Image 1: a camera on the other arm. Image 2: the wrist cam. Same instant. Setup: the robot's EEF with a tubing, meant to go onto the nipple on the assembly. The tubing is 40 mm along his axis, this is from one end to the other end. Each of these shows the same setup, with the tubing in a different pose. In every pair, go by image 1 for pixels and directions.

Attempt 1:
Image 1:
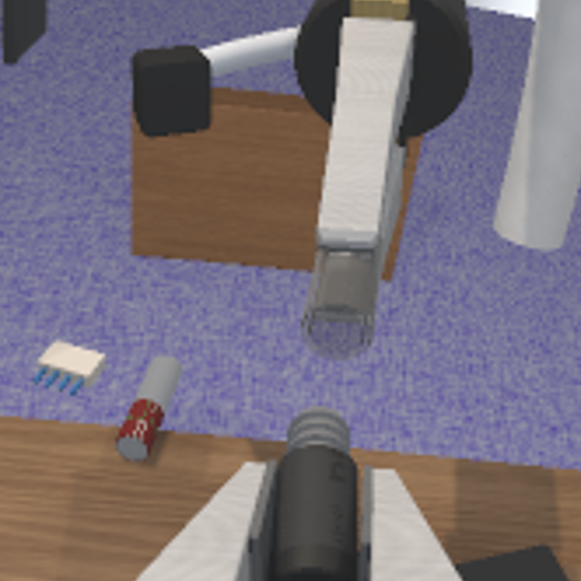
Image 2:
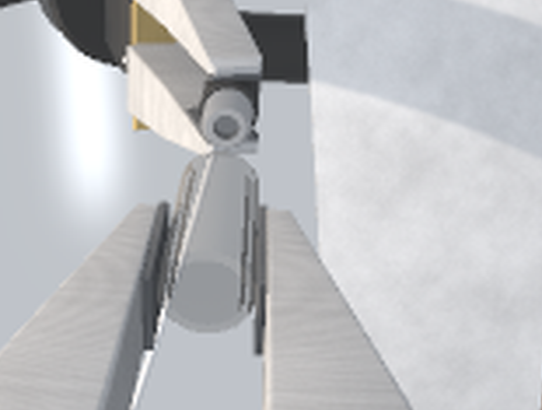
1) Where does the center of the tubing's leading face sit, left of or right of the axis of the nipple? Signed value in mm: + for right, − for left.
+3.1
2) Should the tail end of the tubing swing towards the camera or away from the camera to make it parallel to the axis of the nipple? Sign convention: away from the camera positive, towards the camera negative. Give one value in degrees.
0
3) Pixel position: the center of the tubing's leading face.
(336, 332)
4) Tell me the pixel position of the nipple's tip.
(319, 424)
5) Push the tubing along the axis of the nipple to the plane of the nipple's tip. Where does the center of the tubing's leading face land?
(334, 425)

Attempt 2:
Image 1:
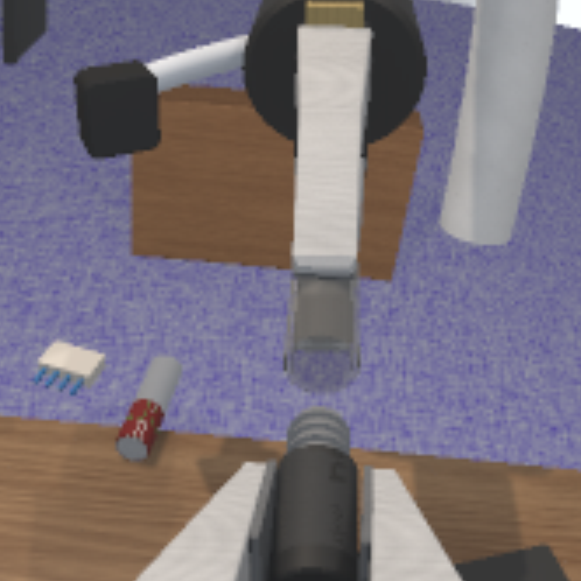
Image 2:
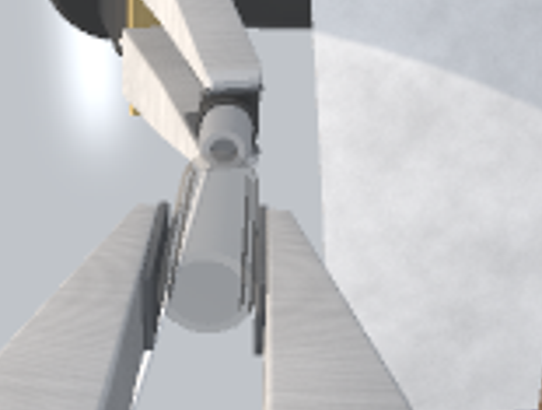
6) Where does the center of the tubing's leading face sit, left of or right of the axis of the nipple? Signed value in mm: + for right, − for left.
0.0
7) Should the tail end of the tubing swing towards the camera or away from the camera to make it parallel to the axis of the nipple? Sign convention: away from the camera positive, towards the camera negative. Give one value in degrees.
0
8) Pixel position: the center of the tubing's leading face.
(321, 366)
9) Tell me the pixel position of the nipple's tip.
(319, 424)
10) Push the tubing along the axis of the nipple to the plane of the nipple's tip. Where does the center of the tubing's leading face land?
(319, 424)

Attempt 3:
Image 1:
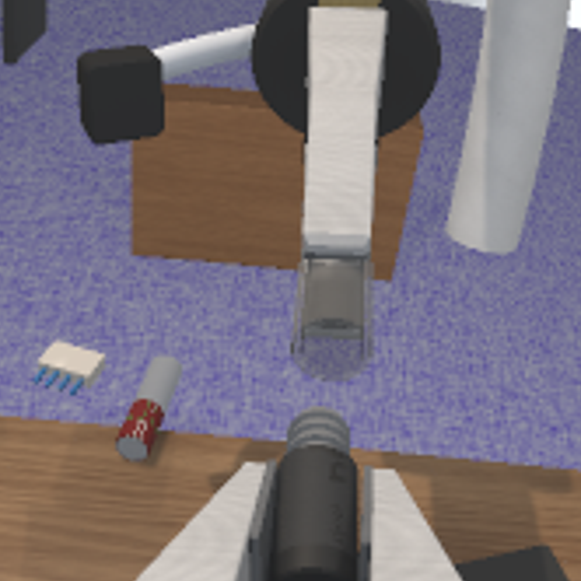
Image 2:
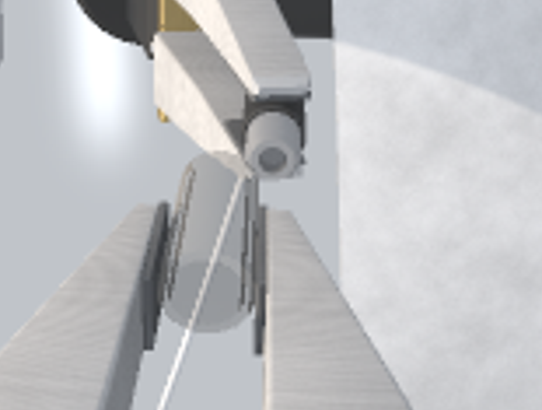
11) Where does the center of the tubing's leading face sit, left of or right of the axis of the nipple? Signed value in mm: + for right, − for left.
+2.1
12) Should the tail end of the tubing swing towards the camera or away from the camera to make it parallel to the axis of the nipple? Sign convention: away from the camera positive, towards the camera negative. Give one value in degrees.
-1
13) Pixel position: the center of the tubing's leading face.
(332, 350)
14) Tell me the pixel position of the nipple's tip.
(319, 424)
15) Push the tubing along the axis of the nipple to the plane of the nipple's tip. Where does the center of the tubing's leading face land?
(331, 383)
